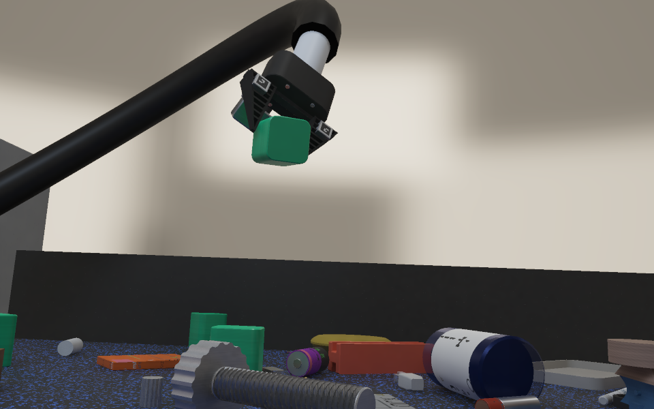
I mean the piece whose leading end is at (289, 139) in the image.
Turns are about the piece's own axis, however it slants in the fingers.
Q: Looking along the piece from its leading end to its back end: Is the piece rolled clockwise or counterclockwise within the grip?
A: Counterclockwise
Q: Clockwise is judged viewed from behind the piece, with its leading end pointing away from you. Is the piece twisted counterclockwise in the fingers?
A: No
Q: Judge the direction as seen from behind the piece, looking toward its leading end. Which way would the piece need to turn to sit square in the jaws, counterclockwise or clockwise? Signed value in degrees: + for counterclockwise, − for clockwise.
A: 26
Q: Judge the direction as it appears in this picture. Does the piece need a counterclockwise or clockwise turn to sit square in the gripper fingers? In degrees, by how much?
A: Clockwise, 26 degrees
